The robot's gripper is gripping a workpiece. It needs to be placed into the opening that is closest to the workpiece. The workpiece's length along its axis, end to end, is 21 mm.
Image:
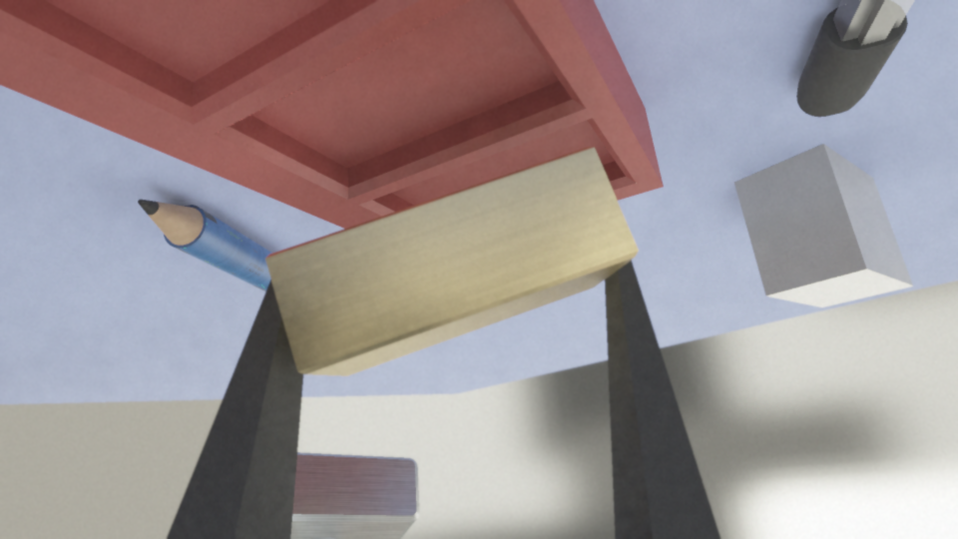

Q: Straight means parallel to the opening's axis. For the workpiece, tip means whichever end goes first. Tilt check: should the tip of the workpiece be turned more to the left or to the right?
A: right
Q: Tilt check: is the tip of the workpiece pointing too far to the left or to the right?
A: left
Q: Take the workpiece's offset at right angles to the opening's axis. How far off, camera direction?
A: 1.3 mm too far from the camera.
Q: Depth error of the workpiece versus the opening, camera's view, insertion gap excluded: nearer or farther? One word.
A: farther
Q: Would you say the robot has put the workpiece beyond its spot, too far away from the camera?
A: Yes
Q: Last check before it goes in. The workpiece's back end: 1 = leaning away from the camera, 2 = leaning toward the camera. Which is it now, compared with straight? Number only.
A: 1
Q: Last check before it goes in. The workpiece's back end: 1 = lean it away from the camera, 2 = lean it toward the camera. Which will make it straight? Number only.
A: 2
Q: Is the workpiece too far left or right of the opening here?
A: right
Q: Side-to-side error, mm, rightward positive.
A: 5.1 mm
